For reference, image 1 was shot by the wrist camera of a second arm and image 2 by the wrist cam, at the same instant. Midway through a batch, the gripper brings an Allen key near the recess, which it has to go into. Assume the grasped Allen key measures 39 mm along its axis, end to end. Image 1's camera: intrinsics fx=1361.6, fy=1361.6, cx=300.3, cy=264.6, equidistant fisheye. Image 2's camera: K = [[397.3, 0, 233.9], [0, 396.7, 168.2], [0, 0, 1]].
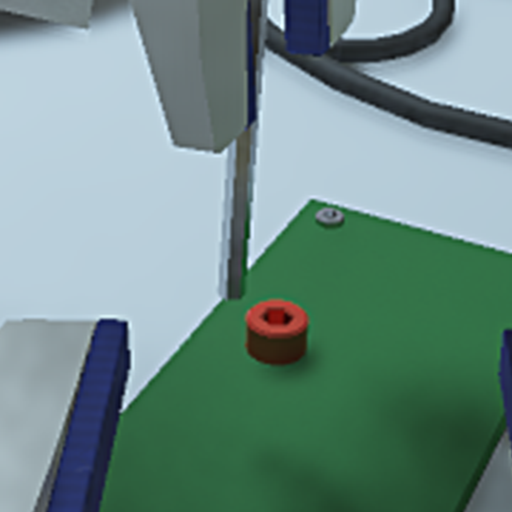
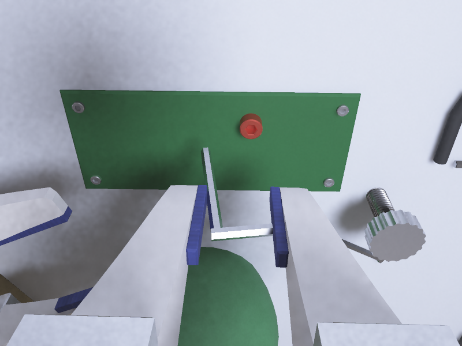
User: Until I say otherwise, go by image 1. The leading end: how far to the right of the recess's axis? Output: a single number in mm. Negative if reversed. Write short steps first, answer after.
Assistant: Leading end at (231, 295), recess at (277, 316)
Gap along the axis ≈ 12.3 mm
Pushed straight in, it lands at (229, 382)
Its miss has a component of 45.8 px to the left
Scale that way ≈ 8.37 px/mm
Offset = 45.8 / 8.37 = 5.5 mm
Final answer: -5.5

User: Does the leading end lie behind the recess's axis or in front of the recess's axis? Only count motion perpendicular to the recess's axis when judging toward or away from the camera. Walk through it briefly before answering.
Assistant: Image 1: leading end at (231, 295), recess at (277, 316)
Image 2: leading end at (205, 150), recess at (251, 130)
Let g be the gap along the axis, d the offset away from image 1's camera, and s the offset to the right in image 1
s ≈ -5.5 mm
In image 1 it looks 2.0 mm out along the axis: 0.81 g + 0.58 d + 0.01 s = 2.0
In image 2 it looks -14.6 mm across the axis (right is positive): 0.95 d + 0.33 s = -14.6
Solving: g = 12.2 mm, d = -13.5 mm
Final answer: In front

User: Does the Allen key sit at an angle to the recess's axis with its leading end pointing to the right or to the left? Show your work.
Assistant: Leading end at (231, 295)
30 mm back along its center line: (250, 33)
If it were straight, that would be at (239, 46)
The difference has a component of 10.1 px to the right
At about 9.97 px/mm, that's 10.1 / 9.97 = 1.0 mm
Its back end leans asin(1.0 / 30) = 2° that way, so its leading end points to the left
Final answer: Left

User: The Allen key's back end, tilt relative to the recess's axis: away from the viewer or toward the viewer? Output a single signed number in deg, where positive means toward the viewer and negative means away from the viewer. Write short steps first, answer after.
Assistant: If it were straight, the Allen key would be seen about 55° from end-on
It's seen about 63° from end-on
Its back end leans 63 - 55 = 8° away from the viewer, so its leading end points toward the viewer
Final answer: -8

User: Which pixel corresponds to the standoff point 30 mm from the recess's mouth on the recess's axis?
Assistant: (289, 98)

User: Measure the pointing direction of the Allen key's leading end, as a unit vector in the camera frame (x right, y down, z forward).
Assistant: [-0.09, 0.90, 0.43]

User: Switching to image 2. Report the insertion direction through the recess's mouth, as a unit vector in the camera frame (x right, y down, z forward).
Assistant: [0.00, -0.59, 0.81]

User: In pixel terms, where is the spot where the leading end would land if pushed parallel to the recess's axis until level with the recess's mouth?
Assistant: (207, 130)

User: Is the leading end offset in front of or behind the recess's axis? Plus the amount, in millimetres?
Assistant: 0.8 mm behind

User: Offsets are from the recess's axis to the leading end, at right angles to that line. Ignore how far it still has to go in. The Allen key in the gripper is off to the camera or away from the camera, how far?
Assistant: Away from the camera, 0.8 mm.
